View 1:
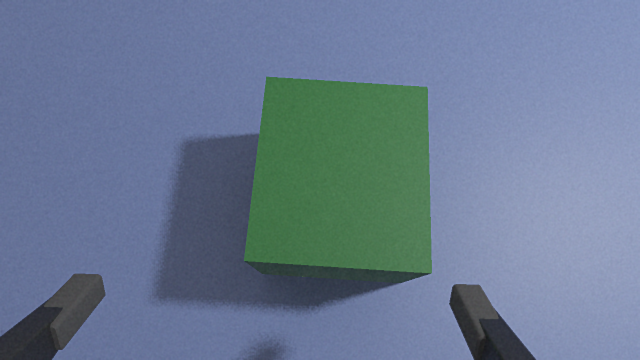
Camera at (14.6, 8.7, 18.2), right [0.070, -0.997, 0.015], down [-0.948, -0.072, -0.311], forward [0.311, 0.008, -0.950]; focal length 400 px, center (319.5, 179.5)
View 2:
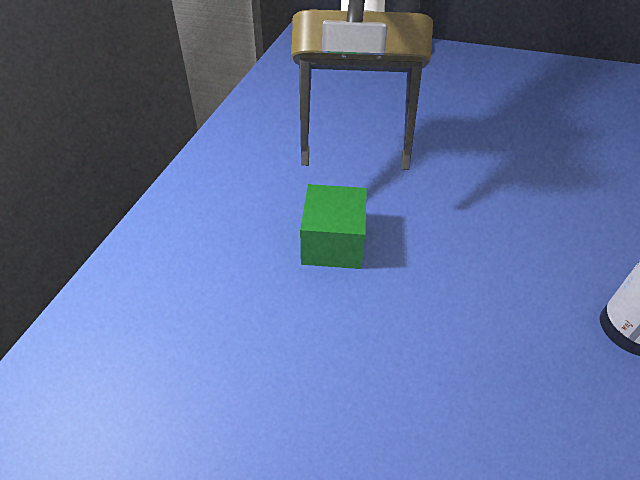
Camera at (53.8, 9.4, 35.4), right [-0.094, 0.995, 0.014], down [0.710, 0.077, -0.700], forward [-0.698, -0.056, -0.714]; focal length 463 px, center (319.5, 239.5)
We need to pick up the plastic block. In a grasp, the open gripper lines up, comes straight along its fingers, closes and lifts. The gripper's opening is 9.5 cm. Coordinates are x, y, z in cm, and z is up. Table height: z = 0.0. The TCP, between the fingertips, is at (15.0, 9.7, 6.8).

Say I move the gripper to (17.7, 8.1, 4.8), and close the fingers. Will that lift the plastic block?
Yes

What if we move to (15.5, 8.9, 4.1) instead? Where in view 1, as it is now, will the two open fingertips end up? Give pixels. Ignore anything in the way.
(169, 276) and (446, 283)

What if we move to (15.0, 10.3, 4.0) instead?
(127, 288) and (406, 296)

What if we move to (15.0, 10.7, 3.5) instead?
(124, 288) and (392, 295)
